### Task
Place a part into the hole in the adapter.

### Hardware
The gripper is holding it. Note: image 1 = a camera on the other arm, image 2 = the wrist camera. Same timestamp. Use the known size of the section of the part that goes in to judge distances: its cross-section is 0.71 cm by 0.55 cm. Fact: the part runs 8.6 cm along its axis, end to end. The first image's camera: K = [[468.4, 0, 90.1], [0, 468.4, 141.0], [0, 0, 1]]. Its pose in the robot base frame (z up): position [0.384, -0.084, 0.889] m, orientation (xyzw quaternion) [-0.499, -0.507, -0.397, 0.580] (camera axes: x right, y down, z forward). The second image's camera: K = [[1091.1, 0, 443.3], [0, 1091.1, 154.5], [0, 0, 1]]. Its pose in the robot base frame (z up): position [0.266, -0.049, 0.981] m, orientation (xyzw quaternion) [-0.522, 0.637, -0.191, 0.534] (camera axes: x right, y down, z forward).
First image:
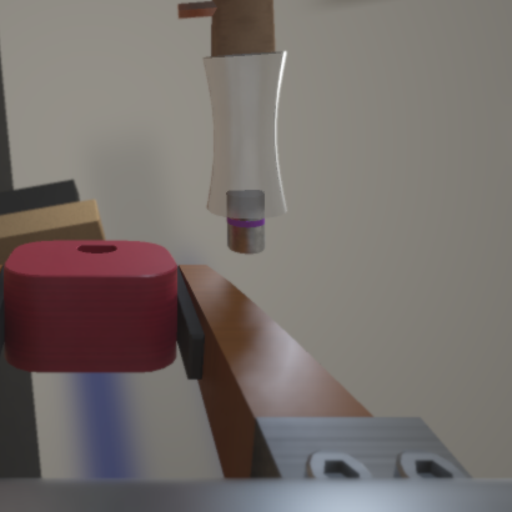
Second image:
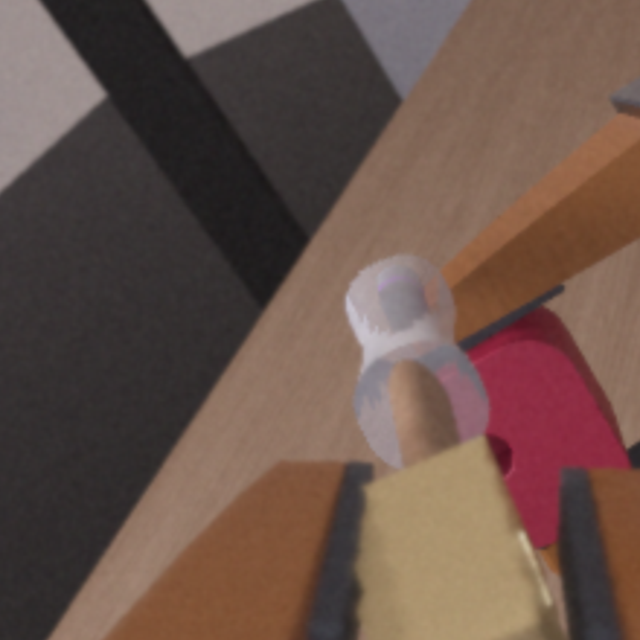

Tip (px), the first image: (246, 247)
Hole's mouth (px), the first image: (96, 248)
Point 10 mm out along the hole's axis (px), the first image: (96, 198)
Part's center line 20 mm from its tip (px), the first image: (244, 147)
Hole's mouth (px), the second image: (486, 460)
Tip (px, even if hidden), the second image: (396, 288)
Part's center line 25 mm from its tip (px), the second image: (412, 359)
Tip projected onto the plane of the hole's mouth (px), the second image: (397, 286)
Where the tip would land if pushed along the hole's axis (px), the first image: (246, 250)
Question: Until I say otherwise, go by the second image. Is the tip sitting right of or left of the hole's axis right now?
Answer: Left
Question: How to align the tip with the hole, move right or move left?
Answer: Right
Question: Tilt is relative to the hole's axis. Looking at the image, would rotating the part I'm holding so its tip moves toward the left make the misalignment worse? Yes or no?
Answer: Yes
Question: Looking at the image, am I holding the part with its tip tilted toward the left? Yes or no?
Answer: Yes
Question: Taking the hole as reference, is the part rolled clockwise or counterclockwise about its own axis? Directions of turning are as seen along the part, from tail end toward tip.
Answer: Clockwise
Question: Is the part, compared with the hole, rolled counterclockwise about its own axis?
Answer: No
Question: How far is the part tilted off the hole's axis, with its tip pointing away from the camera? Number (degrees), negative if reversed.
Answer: 0.5
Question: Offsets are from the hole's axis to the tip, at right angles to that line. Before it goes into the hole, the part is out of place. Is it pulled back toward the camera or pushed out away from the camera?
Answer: Pulled back
